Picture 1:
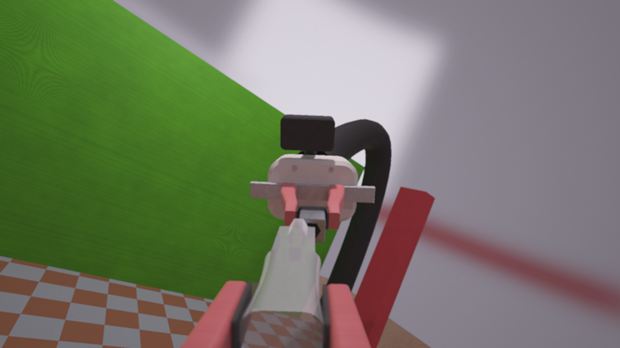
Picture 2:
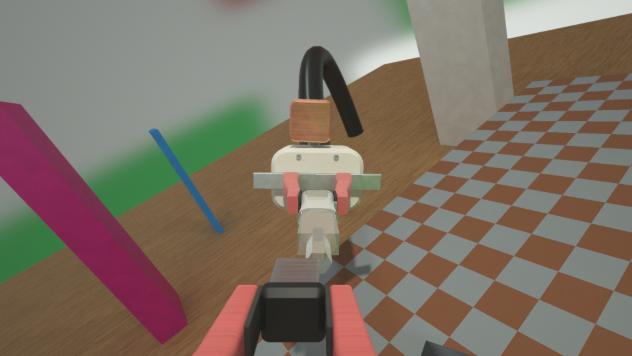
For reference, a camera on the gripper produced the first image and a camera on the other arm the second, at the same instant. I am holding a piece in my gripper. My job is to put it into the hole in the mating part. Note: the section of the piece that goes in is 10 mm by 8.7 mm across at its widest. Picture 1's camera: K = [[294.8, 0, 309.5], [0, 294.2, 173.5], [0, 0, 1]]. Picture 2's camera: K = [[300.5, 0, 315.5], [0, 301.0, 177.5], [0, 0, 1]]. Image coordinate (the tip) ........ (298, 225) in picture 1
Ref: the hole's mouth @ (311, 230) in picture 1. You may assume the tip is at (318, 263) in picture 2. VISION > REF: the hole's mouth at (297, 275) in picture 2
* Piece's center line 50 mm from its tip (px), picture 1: (292, 262)
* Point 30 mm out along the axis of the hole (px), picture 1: (311, 251)
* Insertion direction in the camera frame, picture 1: [0.01, -0.15, 0.99]
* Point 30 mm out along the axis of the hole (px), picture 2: (301, 244)
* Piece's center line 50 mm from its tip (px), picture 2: (317, 219)
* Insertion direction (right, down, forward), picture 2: [0.00, 0.17, -0.99]
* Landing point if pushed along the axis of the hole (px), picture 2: (318, 266)
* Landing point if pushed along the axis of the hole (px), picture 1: (298, 224)
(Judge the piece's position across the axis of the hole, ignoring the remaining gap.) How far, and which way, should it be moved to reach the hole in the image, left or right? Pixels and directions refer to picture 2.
7.4 mm left
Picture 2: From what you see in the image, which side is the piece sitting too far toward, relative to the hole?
The right
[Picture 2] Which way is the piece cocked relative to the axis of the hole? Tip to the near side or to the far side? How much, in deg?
Far side, 1°
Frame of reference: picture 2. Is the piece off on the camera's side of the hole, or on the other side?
the camera's side
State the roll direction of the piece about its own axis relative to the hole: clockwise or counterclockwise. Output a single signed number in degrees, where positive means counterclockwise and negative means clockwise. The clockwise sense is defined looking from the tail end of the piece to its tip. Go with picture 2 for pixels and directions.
1
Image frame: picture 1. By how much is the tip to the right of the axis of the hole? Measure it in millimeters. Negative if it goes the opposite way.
-7.7
